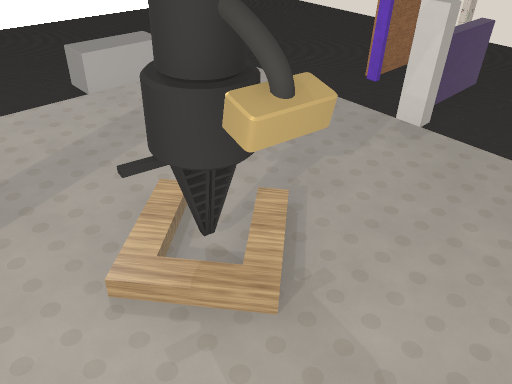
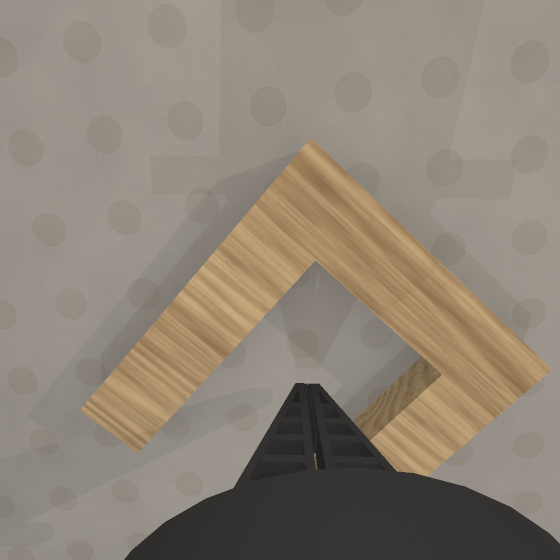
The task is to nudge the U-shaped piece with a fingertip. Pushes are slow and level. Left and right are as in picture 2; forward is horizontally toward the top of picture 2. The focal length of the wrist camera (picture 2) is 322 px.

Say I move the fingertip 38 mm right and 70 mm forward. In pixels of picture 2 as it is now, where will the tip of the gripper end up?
[413, 216]

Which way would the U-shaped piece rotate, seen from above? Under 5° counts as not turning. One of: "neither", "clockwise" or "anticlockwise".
neither

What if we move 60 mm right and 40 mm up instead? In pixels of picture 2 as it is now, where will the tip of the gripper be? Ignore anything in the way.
[525, 467]

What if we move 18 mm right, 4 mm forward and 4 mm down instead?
[348, 378]

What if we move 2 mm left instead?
[302, 391]
